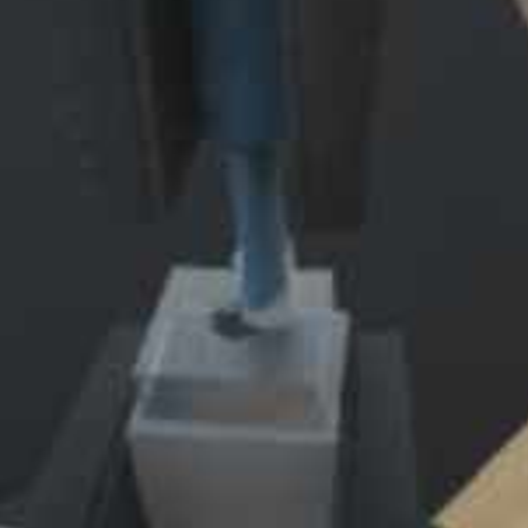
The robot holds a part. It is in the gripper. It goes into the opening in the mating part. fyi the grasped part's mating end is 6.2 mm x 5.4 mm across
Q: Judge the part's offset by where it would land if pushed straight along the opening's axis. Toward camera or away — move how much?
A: 2 mm away from the camera.
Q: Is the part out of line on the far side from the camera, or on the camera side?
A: On the camera side, 2 mm.
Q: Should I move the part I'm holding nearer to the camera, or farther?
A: I should move it farther.
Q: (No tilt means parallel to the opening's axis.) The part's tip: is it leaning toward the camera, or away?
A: toward
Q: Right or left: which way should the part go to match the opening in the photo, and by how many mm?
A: Left, 3 mm
